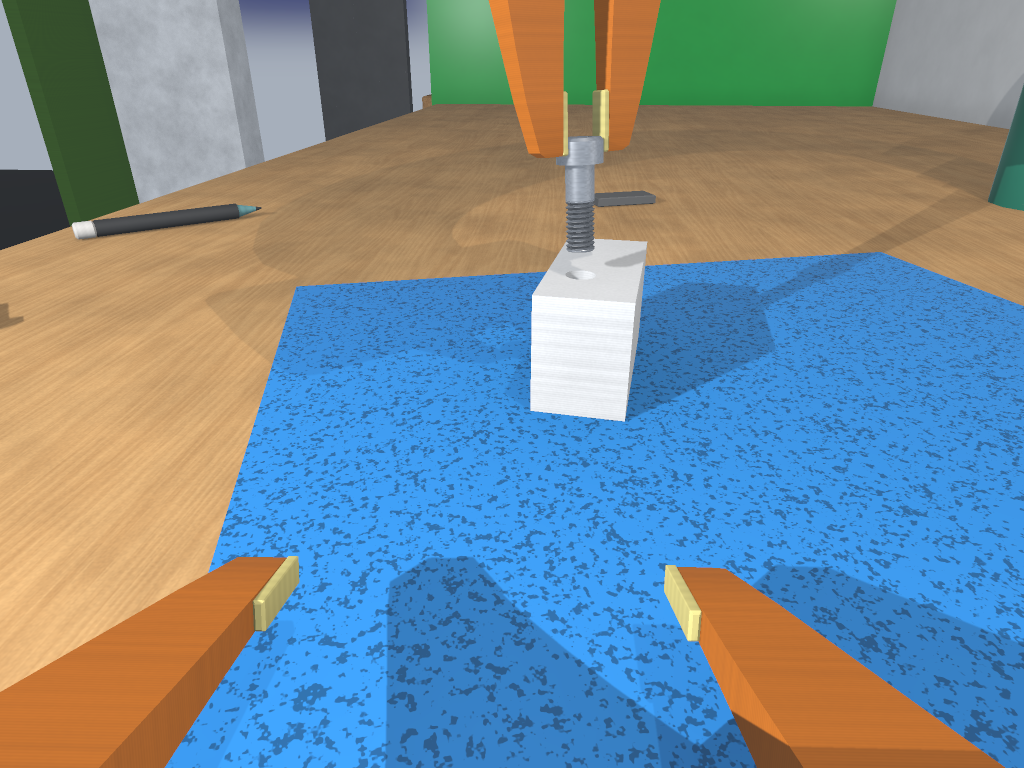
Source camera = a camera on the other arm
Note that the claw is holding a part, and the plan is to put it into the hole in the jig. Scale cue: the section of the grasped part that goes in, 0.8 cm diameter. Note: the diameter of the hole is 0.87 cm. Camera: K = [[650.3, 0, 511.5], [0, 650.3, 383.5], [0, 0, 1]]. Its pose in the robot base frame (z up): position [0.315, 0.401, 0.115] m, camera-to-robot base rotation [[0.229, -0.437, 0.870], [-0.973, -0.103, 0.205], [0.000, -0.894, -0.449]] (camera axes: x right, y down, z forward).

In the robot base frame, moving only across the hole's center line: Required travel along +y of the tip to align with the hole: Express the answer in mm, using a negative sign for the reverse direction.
0
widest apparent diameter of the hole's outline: 31 px
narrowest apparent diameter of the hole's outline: 9 px

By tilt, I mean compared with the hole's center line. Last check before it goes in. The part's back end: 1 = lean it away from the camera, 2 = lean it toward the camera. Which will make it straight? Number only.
2

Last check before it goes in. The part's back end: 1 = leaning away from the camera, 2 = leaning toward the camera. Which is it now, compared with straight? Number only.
1

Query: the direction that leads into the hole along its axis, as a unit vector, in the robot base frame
[0.00, 0.00, -1.00]

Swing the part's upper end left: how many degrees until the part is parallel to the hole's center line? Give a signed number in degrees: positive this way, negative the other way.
-3

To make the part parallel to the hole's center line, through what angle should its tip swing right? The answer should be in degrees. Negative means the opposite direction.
-3

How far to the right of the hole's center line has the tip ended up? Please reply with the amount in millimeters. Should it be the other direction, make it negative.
0
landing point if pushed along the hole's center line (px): (579, 275)
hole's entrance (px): (580, 274)
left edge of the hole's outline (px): (565, 274)

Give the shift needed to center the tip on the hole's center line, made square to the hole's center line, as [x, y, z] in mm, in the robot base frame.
[0.5, -0.4, 0.0]
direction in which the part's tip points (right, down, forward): [0.05, 0.92, 0.39]
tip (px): (580, 249)

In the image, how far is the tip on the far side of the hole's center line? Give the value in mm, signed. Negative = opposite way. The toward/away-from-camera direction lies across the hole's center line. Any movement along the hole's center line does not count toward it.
0
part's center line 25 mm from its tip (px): (579, 154)
